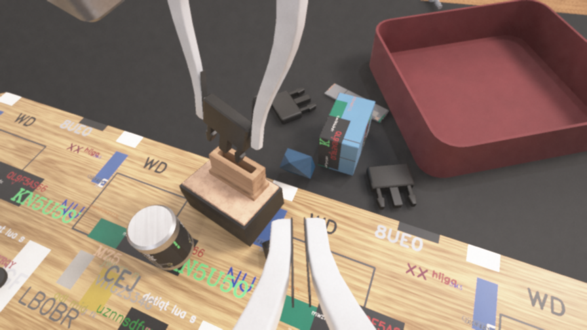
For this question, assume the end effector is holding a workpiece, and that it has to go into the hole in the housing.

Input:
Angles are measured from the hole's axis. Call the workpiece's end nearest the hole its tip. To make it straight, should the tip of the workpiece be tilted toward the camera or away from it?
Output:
The tip should be tilted 9° toward the camera.

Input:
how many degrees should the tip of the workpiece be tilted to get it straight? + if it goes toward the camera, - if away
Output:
+9°

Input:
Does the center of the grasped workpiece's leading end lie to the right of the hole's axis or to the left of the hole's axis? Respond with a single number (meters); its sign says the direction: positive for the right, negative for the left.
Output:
-0.0072

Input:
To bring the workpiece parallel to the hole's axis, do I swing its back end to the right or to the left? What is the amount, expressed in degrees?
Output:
Left, 9 degrees
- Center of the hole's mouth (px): (236, 160)
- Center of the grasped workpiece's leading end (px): (224, 149)
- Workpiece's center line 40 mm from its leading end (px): (229, 112)
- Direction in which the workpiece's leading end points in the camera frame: [-0.23, 0.55, 0.80]
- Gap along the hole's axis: 0.0152 m
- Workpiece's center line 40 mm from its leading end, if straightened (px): (217, 106)
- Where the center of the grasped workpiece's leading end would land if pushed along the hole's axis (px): (227, 162)
